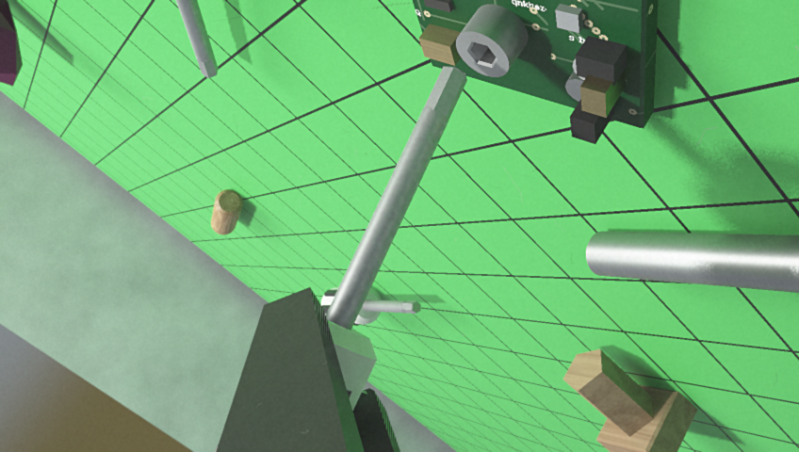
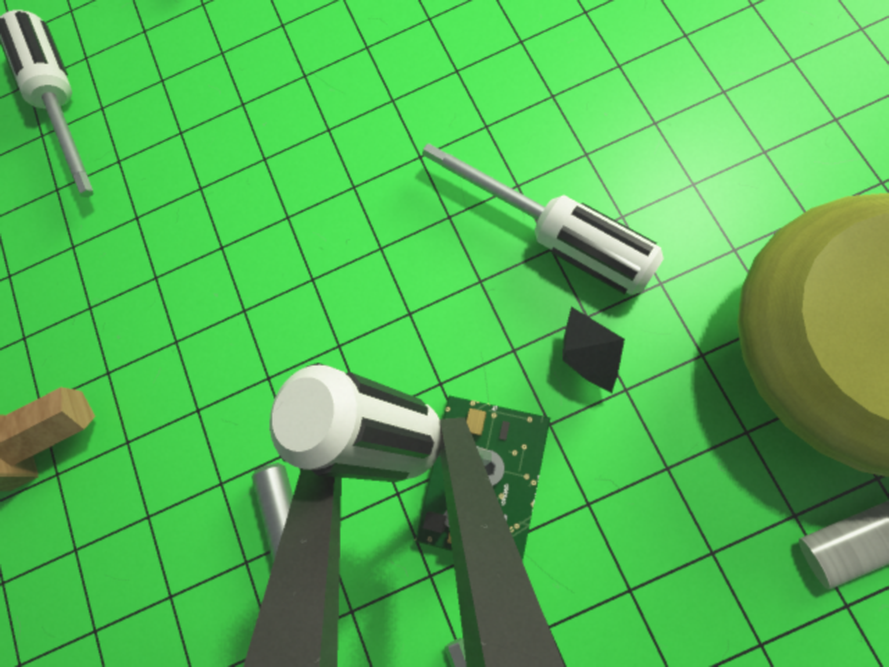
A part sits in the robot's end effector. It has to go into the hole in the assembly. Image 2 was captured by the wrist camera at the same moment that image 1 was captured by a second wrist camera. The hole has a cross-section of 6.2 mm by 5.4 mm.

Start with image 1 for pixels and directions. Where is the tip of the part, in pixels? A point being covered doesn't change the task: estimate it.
(456,71)
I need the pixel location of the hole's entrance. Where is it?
(482,54)
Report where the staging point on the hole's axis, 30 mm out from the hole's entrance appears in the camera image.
(404,164)
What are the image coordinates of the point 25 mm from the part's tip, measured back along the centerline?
(405,180)
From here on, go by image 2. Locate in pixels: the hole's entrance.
(486,468)
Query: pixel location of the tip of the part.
(484,457)
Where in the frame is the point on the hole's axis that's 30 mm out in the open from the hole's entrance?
(481,465)
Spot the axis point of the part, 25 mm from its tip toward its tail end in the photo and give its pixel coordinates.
(457,450)
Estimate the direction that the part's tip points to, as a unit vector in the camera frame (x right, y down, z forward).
[0.39, 0.26, 0.88]
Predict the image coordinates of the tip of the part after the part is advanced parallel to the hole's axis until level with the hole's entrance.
(485,457)
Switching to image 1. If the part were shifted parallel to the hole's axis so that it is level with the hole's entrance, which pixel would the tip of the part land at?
(469,54)
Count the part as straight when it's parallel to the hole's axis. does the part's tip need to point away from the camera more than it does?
yes
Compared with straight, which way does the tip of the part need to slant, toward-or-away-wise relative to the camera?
Away from the camera
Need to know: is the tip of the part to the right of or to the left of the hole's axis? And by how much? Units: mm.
2.3 mm left
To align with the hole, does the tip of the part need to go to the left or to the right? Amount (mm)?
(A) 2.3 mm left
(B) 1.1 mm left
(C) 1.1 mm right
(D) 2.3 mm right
D
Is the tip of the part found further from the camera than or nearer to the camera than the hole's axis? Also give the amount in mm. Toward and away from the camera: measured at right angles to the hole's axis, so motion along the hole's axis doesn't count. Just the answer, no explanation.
2.6 mm further
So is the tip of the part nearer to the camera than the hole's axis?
No
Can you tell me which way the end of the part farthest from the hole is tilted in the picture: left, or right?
Right
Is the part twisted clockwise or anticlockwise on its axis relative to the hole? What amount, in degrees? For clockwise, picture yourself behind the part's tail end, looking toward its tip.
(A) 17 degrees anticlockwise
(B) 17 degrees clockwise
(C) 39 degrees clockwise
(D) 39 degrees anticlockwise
A
